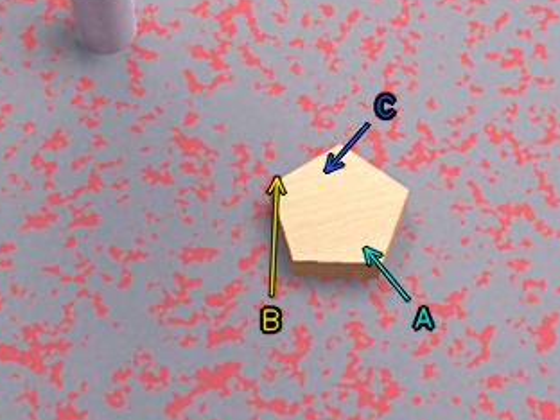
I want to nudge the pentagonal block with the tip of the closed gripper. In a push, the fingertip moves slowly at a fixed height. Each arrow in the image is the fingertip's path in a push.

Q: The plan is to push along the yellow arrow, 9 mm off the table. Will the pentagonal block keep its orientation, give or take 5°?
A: No.

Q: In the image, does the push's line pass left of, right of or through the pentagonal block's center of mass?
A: Left of it

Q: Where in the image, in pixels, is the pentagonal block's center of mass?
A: [338, 216]
